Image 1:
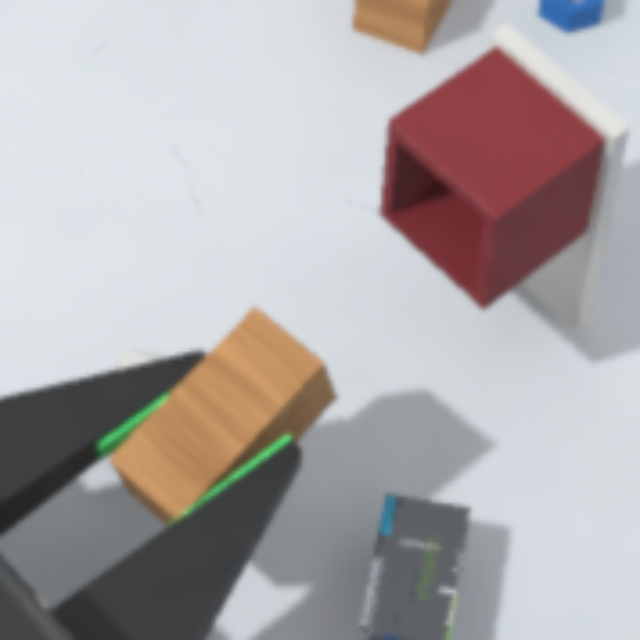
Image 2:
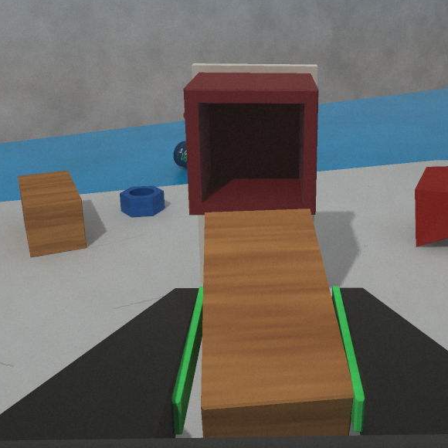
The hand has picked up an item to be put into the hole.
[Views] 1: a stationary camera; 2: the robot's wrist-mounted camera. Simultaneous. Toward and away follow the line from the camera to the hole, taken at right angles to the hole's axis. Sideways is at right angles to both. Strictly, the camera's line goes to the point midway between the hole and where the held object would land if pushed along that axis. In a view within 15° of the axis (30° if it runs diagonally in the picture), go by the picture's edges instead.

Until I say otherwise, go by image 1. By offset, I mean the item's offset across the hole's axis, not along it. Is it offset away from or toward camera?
Away
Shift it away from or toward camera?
Toward
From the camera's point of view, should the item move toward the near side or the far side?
Toward the near side.
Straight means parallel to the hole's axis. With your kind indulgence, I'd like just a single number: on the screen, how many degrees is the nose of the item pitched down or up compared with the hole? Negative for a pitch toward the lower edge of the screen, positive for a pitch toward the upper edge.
+11°
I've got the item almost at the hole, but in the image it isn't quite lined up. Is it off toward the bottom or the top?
bottom
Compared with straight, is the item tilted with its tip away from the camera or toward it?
It's tilted with its tip toward the camera.
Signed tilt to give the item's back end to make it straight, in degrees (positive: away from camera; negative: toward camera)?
-11°
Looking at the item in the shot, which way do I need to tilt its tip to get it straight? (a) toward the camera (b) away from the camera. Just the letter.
b
